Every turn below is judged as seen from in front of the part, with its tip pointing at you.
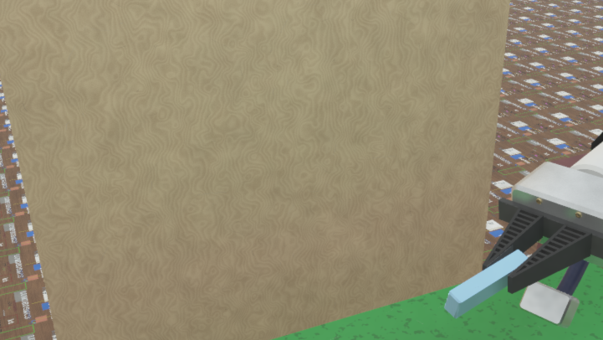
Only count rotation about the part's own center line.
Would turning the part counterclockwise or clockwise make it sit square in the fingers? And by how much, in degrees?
18 degrees counterclockwise
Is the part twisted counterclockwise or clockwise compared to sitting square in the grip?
clockwise
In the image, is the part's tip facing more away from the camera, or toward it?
toward
